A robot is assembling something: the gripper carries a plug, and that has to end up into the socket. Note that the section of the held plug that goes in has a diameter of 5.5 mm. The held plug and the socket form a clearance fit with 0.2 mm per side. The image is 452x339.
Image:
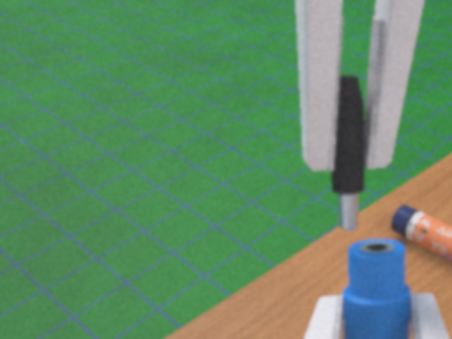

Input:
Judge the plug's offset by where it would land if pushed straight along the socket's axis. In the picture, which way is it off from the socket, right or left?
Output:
left
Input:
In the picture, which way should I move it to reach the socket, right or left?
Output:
right
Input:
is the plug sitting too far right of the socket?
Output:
no
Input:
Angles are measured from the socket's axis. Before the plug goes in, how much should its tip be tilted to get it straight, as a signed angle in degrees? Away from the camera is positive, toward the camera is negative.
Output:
-4°
